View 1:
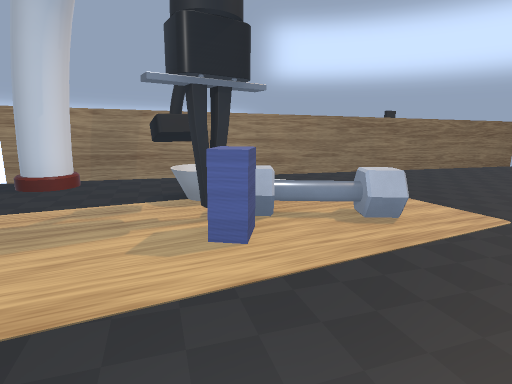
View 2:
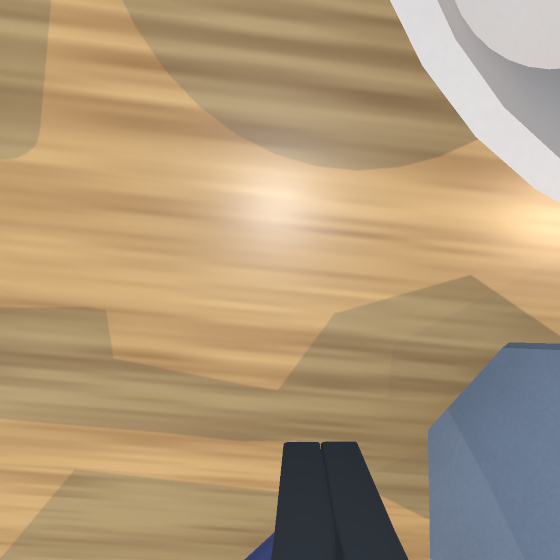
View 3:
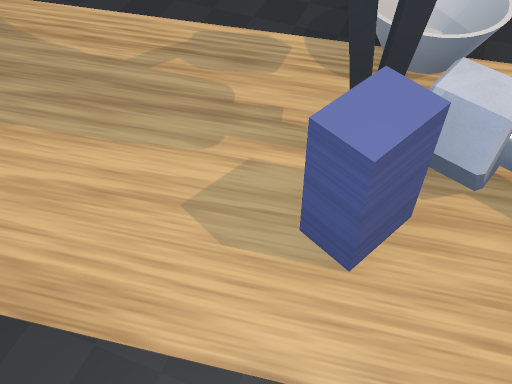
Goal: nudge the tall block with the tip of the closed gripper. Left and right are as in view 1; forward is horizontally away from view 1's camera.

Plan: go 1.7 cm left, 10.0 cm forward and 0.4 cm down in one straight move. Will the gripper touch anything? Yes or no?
Yes
